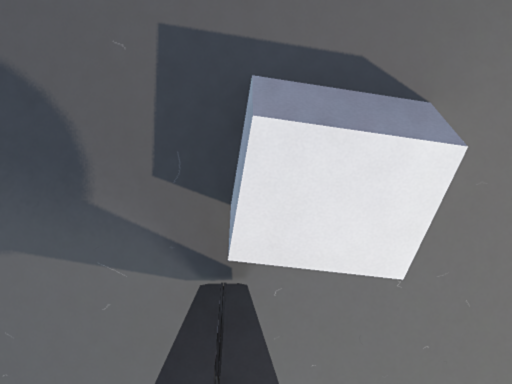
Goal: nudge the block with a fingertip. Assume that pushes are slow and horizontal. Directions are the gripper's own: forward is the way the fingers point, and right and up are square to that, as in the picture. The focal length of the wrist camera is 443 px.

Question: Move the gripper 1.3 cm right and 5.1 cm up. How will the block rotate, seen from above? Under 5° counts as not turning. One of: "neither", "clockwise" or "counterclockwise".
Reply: clockwise
